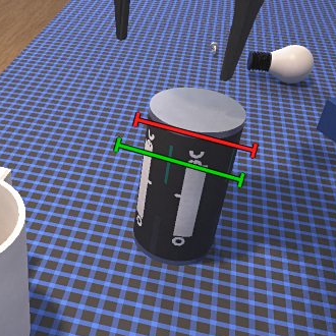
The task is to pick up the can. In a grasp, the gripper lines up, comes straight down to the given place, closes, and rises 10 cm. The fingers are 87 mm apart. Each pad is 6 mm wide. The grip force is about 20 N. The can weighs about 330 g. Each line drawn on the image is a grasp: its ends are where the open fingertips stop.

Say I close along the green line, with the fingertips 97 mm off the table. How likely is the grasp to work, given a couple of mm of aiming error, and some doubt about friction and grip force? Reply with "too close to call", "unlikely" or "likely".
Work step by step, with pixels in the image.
Open fingertips: (117, 144) and (241, 180)
Way in: clear.
The fingers overlap it by 25 mm from their tips.
They meet a corner or a slope.
That's too steep for friction to hold.
Answer: unlikely
